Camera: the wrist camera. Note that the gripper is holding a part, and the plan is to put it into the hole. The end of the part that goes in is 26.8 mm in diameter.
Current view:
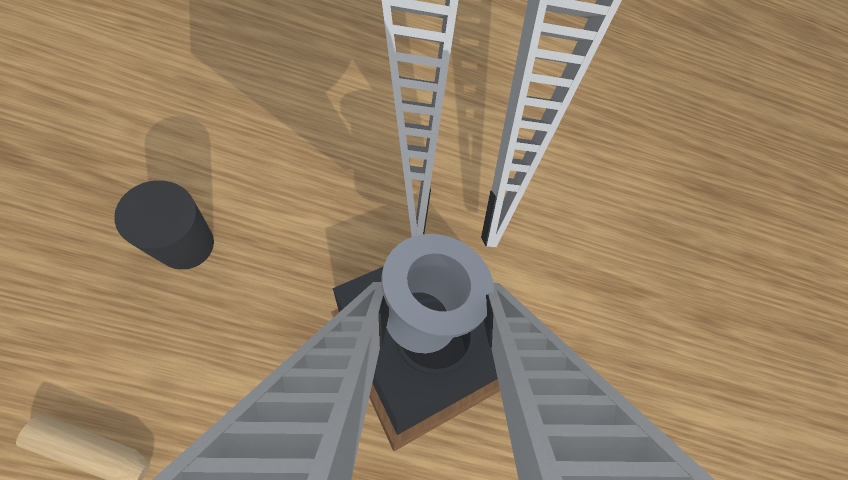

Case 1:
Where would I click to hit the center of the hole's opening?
(435, 333)

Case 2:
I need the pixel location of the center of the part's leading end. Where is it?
(421, 317)

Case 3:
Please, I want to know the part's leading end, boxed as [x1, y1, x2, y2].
[384, 285, 456, 353]

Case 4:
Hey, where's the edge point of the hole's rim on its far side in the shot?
(439, 302)

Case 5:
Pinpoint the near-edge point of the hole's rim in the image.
(430, 368)

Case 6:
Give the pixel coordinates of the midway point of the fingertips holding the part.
(435, 297)

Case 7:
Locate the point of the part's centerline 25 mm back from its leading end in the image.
(437, 285)

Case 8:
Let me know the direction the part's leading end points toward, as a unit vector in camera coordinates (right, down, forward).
[-0.23, 0.54, 0.81]

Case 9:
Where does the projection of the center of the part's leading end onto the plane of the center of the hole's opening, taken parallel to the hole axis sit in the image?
(419, 335)

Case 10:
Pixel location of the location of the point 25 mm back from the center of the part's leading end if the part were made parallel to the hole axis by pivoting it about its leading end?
(424, 285)

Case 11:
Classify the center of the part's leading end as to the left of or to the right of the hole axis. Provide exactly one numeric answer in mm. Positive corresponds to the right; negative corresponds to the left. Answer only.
-6.1

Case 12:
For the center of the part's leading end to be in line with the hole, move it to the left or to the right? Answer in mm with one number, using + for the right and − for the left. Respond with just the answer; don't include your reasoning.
+6.1

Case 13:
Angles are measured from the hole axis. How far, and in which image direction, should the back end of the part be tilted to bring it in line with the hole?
9° to the left

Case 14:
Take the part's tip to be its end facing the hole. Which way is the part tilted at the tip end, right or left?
Left

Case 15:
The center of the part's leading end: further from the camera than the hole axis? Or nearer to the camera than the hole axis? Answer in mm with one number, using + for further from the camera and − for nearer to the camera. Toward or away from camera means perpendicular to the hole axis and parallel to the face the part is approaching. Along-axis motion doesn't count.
-1.6

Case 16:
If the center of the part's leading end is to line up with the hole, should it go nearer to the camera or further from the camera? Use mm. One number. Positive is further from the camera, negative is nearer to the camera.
+1.6
